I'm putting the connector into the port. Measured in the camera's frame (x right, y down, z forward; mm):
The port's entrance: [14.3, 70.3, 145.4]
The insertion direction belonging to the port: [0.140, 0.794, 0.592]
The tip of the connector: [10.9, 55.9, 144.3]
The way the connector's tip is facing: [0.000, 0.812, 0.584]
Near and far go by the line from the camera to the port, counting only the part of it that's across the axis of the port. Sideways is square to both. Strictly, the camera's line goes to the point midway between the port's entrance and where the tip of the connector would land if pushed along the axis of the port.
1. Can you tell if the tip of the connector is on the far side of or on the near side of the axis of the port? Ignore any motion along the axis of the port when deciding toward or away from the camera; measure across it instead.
far side
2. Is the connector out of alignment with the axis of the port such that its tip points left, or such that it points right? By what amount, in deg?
8° left
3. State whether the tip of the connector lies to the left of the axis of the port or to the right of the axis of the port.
left
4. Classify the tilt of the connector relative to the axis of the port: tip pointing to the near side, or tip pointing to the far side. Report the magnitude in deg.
0°
